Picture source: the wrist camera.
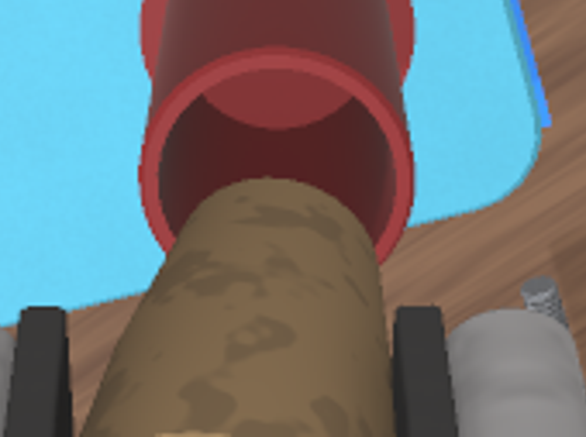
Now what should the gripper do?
Tilt the gripped stopper's rear end 7 deg right and 4 deg toward the camera, pivoting on its leading end. Then push it straight in.
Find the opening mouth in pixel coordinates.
(276, 182)
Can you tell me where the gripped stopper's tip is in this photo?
(276, 272)
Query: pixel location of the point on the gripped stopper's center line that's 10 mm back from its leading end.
(255, 377)
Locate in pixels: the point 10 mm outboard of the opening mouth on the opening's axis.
(276, 258)
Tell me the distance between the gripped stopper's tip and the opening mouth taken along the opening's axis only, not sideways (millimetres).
11.6 mm
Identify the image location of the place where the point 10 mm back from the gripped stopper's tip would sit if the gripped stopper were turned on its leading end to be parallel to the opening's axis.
(276, 367)
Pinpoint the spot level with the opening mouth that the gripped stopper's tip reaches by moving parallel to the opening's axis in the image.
(276, 181)
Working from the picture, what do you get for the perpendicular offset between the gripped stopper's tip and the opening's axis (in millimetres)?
0.0 mm
